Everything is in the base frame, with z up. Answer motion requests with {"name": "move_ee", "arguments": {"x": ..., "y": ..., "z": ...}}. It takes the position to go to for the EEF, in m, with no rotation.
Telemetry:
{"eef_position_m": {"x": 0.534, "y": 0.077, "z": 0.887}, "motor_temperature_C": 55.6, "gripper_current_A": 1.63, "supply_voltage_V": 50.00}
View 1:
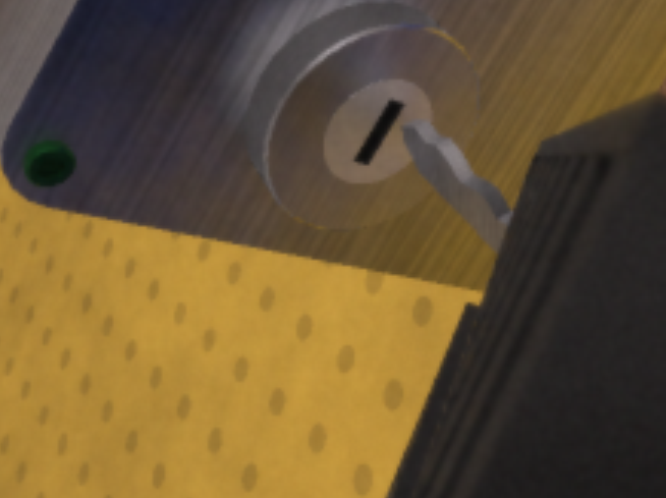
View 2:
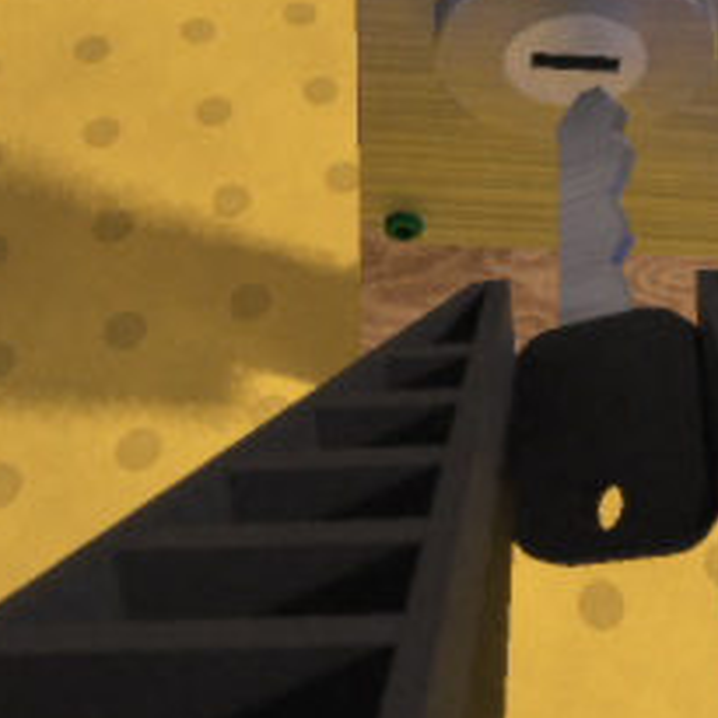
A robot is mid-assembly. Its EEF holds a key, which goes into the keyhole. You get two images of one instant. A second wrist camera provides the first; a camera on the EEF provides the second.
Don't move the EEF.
{"name": "move_ee", "arguments": {"x": 0.534, "y": 0.077, "z": 0.887}}
